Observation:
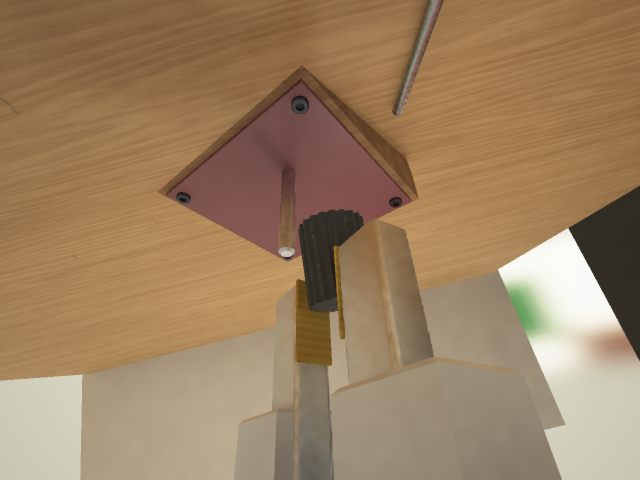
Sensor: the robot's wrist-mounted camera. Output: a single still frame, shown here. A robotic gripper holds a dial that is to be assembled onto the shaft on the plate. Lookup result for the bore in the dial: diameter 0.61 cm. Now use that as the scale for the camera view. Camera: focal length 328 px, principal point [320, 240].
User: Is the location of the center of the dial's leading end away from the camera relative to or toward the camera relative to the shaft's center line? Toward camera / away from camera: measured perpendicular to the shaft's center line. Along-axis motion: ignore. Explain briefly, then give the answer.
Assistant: Leading end at [330, 225], shaft at [286, 253]
Gap along the axis ≈ 4.6 mm
Pushed straight on, it lands at [329, 212]
Its miss has a component of 40.6 px toward the camera
Scale that way ≈ 1.83 px/mm
Offset = 40.6 / 1.83 = 22.2 mm
Answer: Toward
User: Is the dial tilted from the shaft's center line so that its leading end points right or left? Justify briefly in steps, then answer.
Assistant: Leading end at [330, 225]
10 mm back along its center line: [336, 258]
If it were straight, that would be at [332, 255]
The difference has a component of 4.6 px right
At about 3.73 px/mm, that's 4.6 / 3.73 = 1.2 mm
Its back end leans asin(1.2 / 10) = 7° that way, so its leading end points left
Answer: Left
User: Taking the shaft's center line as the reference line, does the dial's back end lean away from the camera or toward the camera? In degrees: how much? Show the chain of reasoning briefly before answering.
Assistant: If it were straight, the dial would be seen about 53° from end-on
It's seen about 65° from end-on
Its back end leans 65 - 53 = 12° away from the camera, so its leading end points toward the camera
Answer: Away, 12 degrees
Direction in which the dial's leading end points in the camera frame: [-0.15, -0.91, 0.39]
